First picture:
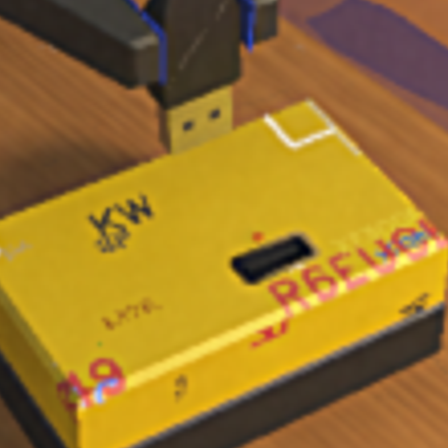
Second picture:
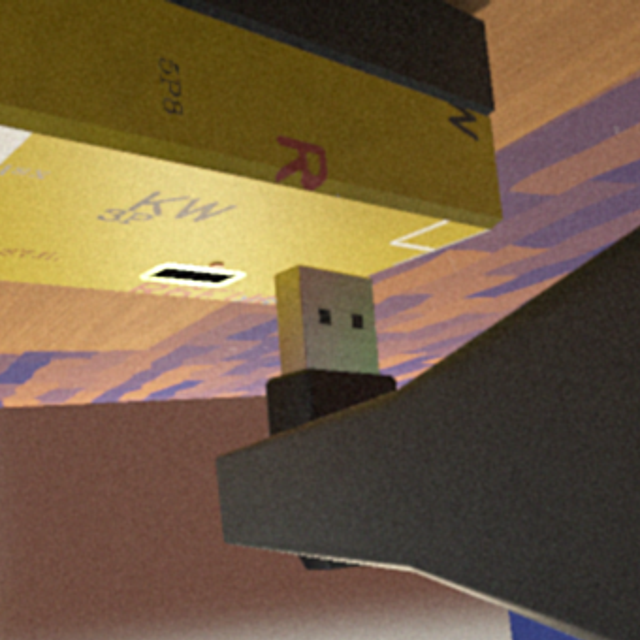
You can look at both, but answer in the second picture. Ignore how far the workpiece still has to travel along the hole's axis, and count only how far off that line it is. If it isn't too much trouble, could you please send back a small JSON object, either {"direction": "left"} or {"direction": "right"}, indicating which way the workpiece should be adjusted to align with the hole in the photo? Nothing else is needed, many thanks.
{"direction": "left"}
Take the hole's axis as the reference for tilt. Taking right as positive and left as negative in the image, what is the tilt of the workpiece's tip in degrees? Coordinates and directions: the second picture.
2°
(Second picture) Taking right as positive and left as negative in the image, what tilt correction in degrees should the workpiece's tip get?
-2°
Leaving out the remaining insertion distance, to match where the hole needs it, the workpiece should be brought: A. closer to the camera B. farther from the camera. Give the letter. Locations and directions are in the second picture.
B
